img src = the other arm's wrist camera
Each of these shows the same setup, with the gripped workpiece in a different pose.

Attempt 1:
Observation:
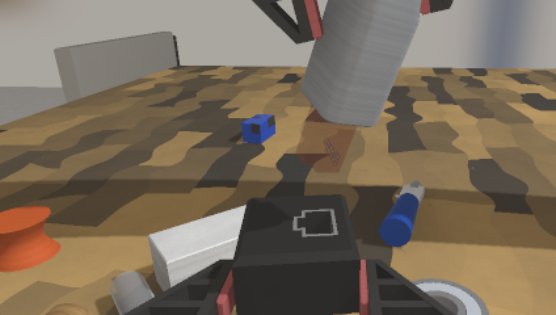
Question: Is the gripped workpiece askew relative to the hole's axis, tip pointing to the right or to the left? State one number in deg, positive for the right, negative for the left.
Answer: -18
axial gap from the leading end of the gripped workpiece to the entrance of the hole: 16 mm

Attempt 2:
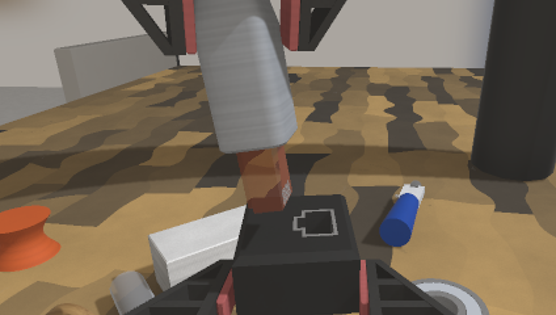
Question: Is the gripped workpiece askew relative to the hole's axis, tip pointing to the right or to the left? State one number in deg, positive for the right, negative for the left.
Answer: 8
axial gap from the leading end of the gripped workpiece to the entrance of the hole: 9 mm

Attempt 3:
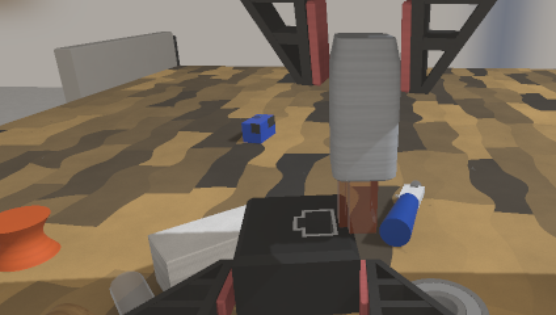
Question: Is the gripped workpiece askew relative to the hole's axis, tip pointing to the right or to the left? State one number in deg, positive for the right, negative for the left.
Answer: 0
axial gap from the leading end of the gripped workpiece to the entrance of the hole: 1 mm

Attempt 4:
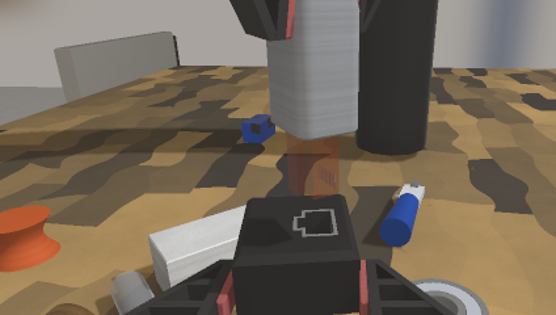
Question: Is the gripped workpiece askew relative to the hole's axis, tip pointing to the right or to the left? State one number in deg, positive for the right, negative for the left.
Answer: 0
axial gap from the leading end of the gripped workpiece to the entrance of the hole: 12 mm

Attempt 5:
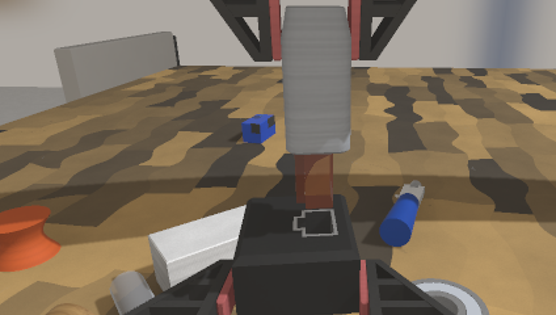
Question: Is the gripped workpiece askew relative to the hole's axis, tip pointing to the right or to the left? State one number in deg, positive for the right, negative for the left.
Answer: 0
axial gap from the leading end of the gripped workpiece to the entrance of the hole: 7 mm

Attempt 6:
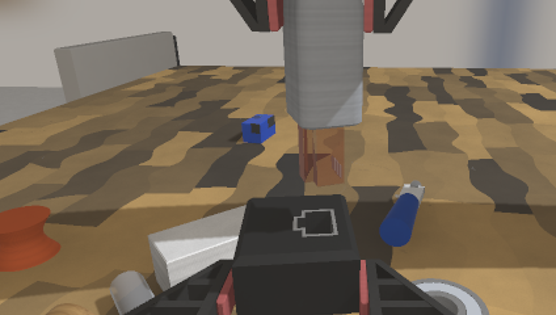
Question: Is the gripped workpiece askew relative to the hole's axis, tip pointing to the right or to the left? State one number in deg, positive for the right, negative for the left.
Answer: 0
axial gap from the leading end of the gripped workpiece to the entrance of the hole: 13 mm
